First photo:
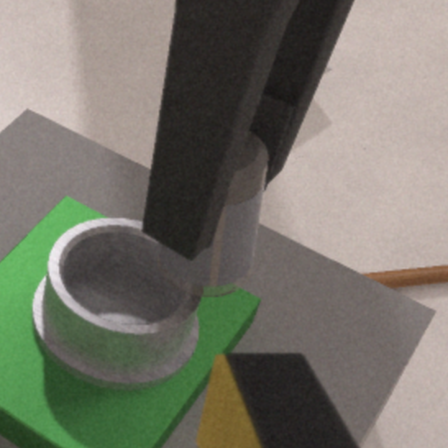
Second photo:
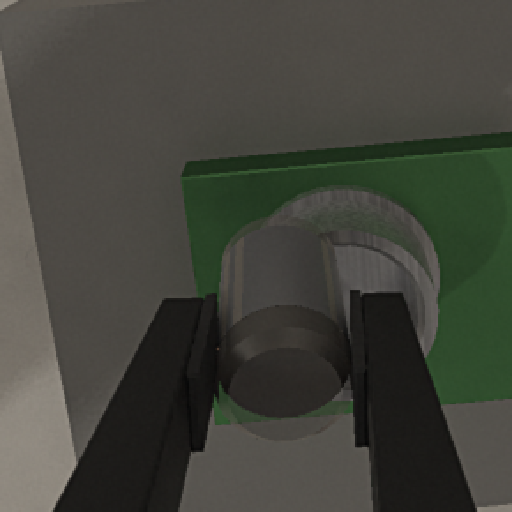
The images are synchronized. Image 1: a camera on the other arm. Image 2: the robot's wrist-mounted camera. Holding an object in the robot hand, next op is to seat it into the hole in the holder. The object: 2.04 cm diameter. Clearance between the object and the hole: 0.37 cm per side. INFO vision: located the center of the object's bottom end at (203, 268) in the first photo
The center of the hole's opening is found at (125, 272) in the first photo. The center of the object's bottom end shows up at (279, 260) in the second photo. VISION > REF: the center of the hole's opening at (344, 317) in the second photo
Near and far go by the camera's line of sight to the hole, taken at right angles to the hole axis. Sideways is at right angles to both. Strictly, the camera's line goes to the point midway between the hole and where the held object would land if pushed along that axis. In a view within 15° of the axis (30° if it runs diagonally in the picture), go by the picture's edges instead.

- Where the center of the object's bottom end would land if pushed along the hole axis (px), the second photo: (279, 255)
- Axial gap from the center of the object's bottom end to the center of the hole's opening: 2.1 mm
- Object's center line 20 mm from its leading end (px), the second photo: (282, 325)
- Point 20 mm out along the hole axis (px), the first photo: (139, 211)
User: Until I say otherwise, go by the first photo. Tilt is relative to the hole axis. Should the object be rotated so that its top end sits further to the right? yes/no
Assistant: yes
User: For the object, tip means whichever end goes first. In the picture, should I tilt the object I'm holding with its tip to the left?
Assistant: Yes
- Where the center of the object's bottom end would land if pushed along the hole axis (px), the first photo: (201, 275)
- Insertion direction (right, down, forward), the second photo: [-0.02, -0.26, 0.97]
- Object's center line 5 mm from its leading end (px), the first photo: (204, 253)
